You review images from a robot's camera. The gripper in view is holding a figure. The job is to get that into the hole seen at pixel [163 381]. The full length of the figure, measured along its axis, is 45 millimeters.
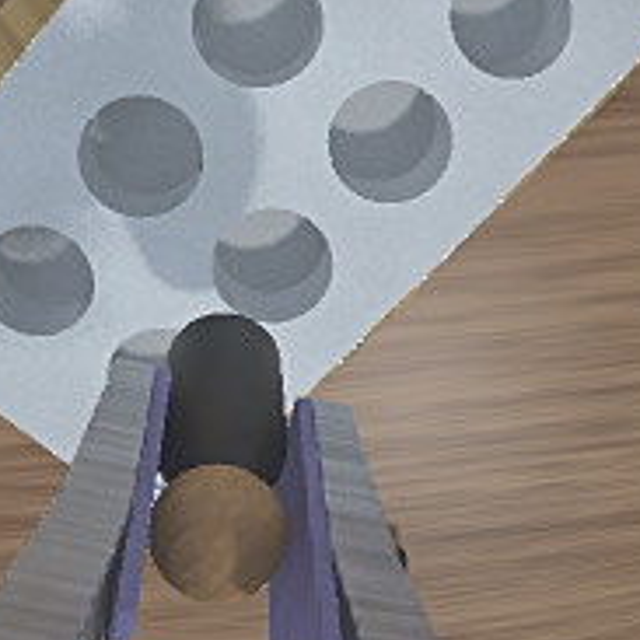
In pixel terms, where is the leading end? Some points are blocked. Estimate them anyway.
(223, 364)

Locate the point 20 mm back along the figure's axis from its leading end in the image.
(221, 439)

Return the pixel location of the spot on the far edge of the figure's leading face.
(218, 410)

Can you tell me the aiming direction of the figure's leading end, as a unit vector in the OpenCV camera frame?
[0.03, -0.43, 0.90]

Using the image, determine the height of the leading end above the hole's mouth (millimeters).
17.8

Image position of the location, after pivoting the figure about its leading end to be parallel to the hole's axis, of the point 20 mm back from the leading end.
(221, 439)

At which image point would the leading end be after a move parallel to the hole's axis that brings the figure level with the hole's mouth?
(225, 312)

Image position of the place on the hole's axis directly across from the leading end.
(154, 438)

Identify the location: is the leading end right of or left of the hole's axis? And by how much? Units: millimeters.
8.5 mm right

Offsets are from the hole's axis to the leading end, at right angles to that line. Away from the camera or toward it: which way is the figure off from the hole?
toward

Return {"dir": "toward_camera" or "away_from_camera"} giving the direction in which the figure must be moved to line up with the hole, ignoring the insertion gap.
{"dir": "away_from_camera"}
